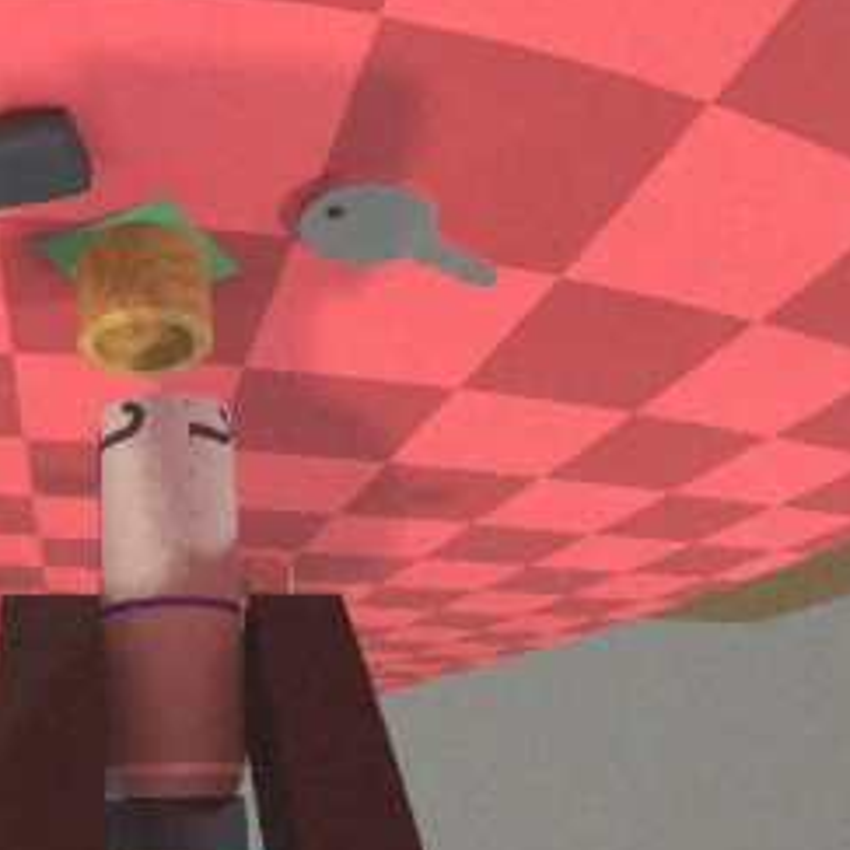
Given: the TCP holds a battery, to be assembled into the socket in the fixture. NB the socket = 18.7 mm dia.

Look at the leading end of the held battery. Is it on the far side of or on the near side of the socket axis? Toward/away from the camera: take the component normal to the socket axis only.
Near side
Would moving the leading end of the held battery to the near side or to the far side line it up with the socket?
Far side
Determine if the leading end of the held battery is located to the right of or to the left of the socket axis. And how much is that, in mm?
Right, 2.5 mm
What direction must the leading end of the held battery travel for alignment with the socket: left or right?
Left
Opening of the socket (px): (145, 346)
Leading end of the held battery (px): (164, 418)
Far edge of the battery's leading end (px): (164, 444)
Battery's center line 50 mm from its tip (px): (173, 789)
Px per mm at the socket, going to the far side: 2.7
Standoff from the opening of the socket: 28.9 mm
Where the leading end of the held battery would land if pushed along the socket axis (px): (156, 249)
